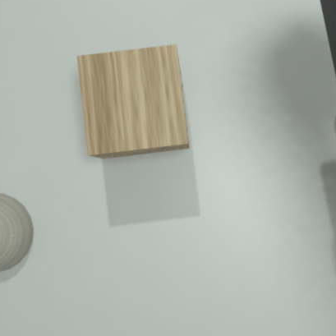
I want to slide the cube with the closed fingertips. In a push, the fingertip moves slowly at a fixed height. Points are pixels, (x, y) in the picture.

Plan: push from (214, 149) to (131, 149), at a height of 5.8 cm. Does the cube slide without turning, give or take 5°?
No.
